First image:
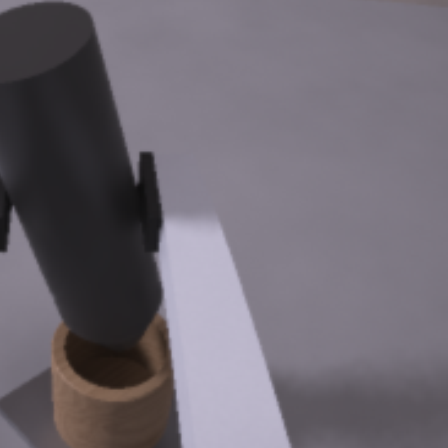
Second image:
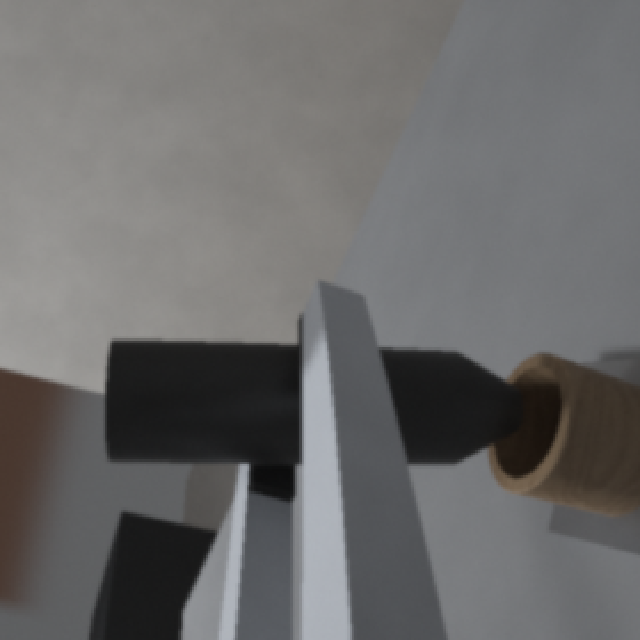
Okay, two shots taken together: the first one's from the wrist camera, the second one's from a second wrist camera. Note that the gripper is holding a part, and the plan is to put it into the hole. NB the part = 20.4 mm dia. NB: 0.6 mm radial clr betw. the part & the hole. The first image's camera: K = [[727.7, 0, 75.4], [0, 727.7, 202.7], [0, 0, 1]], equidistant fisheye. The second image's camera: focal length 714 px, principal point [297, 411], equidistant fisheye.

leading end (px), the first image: [122, 333]
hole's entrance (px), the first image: [115, 346]
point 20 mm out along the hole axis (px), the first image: [119, 281]
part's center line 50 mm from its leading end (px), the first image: [60, 152]
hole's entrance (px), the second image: [526, 421]
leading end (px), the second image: [513, 409]
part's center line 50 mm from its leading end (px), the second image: [239, 403]
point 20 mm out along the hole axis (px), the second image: [434, 394]
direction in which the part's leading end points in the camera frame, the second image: [0.99, 0.02, 0.16]
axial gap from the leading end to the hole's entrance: 3.6 mm
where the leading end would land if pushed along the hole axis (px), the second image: [528, 414]
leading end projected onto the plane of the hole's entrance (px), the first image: [121, 344]

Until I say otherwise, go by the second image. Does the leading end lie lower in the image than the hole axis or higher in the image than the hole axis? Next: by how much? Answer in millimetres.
higher, 1.5 mm

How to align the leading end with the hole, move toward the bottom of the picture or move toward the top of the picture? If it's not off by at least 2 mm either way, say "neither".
neither

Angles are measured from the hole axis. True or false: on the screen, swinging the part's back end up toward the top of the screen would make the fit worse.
False

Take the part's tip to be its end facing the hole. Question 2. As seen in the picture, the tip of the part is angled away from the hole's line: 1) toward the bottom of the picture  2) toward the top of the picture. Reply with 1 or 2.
2

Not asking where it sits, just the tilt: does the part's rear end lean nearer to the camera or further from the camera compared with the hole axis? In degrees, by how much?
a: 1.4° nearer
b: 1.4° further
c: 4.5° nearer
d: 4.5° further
d

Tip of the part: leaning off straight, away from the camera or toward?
Toward

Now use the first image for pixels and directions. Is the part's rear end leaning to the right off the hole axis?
no

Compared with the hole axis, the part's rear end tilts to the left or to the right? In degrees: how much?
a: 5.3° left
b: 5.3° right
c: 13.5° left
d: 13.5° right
c
